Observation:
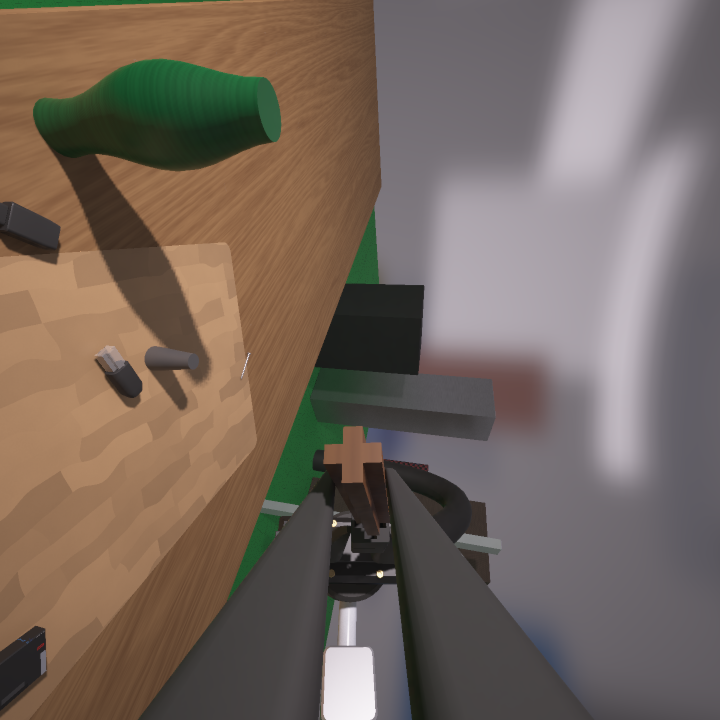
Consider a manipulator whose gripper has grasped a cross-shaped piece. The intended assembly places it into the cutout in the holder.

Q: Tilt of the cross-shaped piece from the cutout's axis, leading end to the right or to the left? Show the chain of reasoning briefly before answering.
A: Leading end at (373, 516)
50 mm back along its center line: (362, 484)
If it were straight, that would be at (381, 483)
The difference has a component of 18.7 px to the left
At about 3.13 px/mm, that's 18.7 / 3.13 = 6.0 mm
Its tail end leans asin(6.0 / 50) = 7° that way, so its leading end points to the right
=> Right
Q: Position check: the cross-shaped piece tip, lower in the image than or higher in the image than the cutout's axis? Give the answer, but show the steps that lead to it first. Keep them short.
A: Leading end at (373, 516), cutout at (370, 521)
Gap along the axis ≈ 18.5 mm
Pushed straight in, it lands at (371, 524)
Its miss has a component of 3.6 px toward the bottom of the picture
Scale that way ≈ 2.25 px/mm
Offset = 3.6 / 2.25 = 1.6 mm
=> Lower
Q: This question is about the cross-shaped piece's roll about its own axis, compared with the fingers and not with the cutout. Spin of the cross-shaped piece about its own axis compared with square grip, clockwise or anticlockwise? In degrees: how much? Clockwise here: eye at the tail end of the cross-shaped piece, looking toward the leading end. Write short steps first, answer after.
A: Across its leading end, its midline runs from (356, 517) to (389, 516)
Square in the fingers, that would run from (356, 517) to (389, 516)
So it's rolled about 0°
=> 0°
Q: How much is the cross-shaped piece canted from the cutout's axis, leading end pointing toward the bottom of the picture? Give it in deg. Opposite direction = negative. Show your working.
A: Leading end at (373, 516)
50 mm back along its center line: (362, 484)
If it were straight, that would be at (381, 483)
The difference has a component of 0.8 px toward the bottom of the picture
At about 3.2 px/mm, that's 0.8 / 3.2 = 0.2 mm
Its tail end leans asin(0.2 / 50) = 0° that way
=> 0
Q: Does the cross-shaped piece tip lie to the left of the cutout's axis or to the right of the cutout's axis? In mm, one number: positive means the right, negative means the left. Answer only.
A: 0.4
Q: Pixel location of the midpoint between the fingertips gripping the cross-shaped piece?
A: (360, 472)
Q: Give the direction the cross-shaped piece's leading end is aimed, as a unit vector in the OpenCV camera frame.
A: [0.11, 0.58, 0.81]
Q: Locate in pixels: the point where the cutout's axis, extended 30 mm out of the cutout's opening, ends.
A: (373, 506)
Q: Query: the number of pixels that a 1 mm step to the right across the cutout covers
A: 2.0
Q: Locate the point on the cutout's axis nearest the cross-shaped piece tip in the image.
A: (372, 512)
